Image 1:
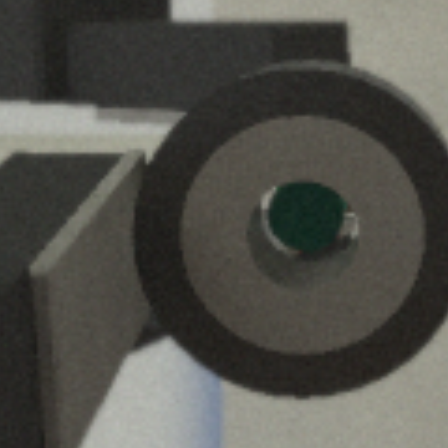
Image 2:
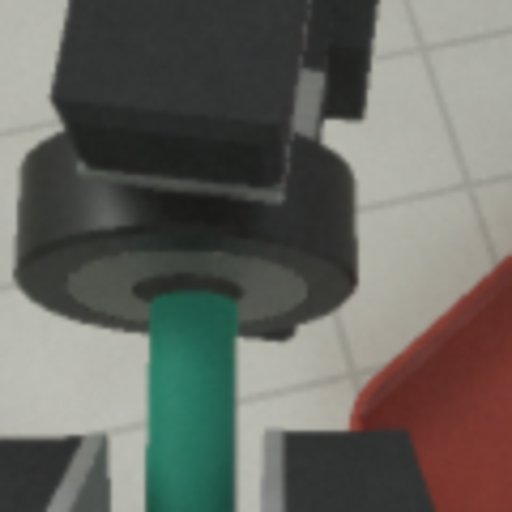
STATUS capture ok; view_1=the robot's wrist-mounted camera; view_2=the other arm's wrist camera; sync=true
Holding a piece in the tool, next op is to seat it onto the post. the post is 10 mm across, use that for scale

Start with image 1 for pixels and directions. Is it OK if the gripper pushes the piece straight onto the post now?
Yes. It's lined up and straight, so slide it straight on.
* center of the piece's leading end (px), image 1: [311, 211]
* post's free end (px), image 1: [305, 214]
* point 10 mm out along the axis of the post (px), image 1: [298, 232]
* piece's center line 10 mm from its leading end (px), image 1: [305, 230]
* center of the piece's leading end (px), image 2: [188, 292]
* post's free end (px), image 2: [194, 305]
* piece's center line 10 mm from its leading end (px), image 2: [190, 211]
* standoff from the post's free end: 1.9 mm
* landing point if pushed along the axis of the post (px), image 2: [188, 307]
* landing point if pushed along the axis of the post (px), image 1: [312, 208]
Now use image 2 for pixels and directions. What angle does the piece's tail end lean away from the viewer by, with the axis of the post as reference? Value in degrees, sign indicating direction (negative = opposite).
0.3
